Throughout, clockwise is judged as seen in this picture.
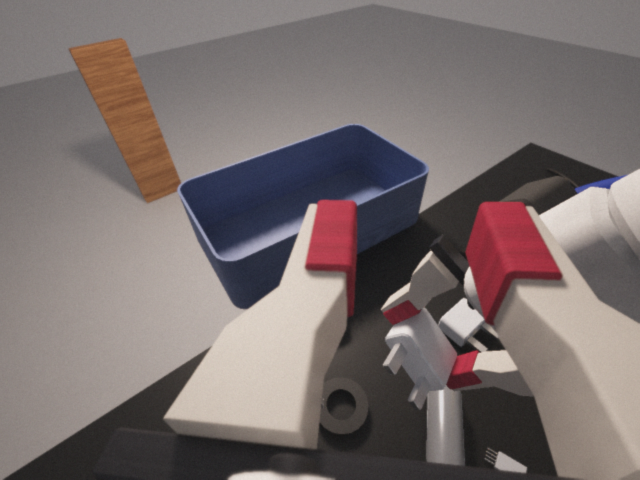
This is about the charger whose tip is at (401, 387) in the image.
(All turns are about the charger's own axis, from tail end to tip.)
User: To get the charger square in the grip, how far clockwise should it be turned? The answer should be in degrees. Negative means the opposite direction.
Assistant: -9
